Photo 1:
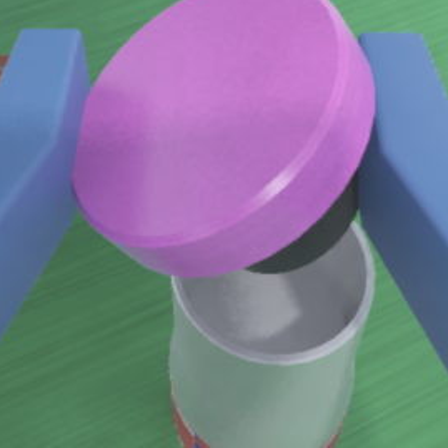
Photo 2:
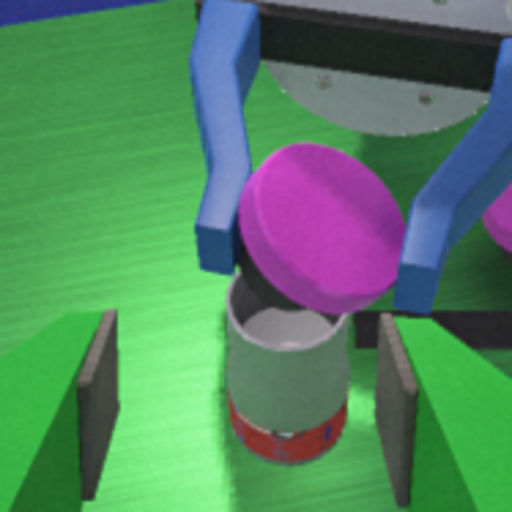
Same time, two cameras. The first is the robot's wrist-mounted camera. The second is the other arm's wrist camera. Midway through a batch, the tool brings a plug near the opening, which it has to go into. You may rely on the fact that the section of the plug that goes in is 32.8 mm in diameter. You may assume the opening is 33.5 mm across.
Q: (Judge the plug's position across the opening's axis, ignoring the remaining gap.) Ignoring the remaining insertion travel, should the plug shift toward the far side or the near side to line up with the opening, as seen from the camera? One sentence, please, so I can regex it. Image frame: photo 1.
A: It should shift toward the near side.
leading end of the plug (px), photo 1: (283, 192)
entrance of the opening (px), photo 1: (271, 260)
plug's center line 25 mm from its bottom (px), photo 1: (205, 105)
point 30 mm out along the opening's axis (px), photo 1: (283, 156)
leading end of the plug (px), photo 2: (281, 266)
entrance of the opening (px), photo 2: (287, 298)
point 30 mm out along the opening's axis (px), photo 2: (286, 232)
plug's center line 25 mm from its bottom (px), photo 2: (329, 222)
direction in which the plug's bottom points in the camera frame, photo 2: [-0.46, 0.47, 0.76]
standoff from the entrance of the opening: 18 mm
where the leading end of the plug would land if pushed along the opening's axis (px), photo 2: (282, 303)
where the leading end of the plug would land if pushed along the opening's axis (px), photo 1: (276, 249)
